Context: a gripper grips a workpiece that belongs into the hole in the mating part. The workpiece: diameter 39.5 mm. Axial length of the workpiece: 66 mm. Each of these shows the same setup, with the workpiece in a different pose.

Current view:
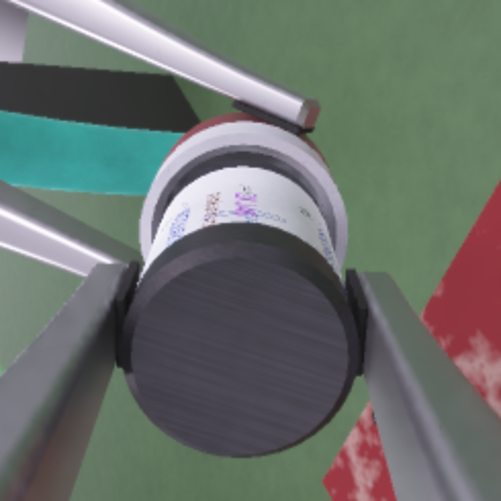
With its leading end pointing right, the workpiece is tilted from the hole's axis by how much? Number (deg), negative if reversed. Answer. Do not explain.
0
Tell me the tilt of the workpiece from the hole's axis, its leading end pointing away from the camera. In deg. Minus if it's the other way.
0

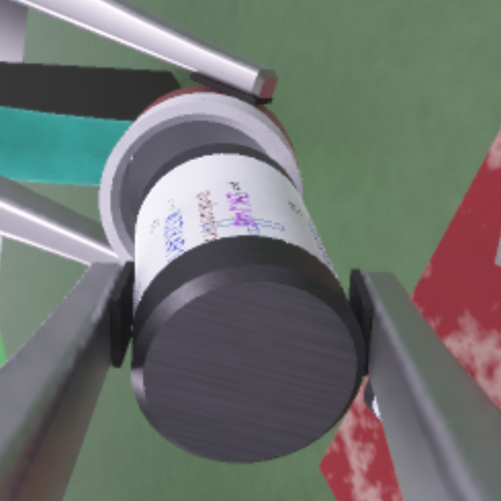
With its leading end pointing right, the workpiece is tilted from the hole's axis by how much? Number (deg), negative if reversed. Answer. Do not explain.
-8
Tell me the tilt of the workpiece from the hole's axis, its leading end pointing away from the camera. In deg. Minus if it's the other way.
-5

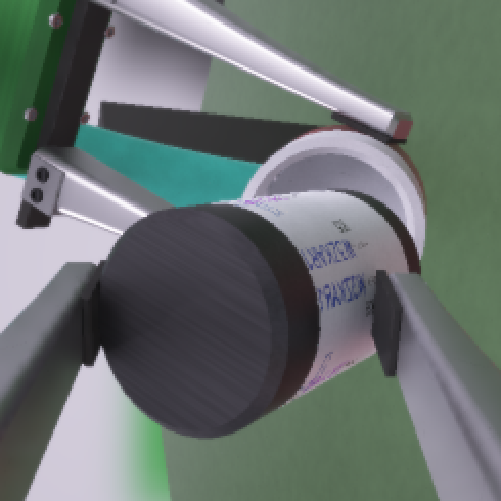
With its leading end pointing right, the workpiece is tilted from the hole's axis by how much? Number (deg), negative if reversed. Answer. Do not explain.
+19
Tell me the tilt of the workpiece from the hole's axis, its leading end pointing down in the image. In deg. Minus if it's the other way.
+6

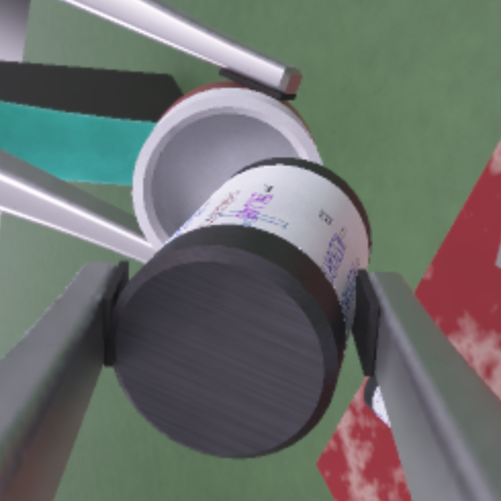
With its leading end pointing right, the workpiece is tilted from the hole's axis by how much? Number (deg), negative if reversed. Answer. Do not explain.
+13
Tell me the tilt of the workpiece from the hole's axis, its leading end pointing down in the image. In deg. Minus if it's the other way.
-2

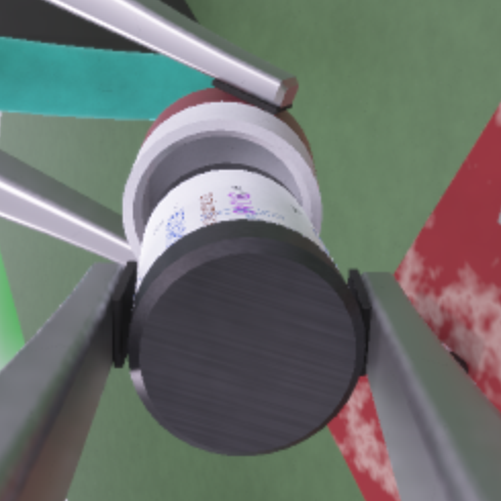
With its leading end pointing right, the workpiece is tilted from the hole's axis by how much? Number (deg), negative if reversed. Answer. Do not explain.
-4
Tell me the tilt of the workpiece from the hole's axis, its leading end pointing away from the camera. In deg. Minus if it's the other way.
+9

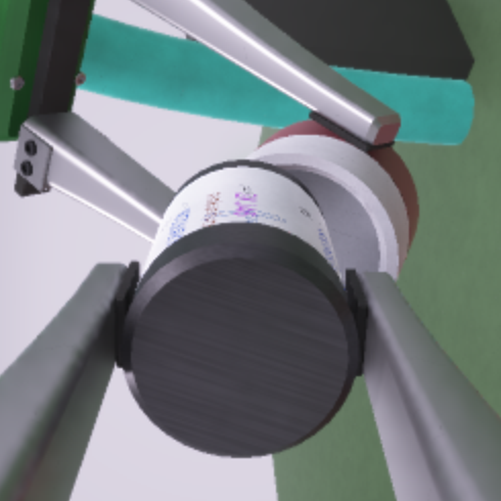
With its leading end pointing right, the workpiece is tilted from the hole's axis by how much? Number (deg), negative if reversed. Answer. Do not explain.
-19
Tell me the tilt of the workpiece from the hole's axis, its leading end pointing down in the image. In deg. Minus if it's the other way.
+6
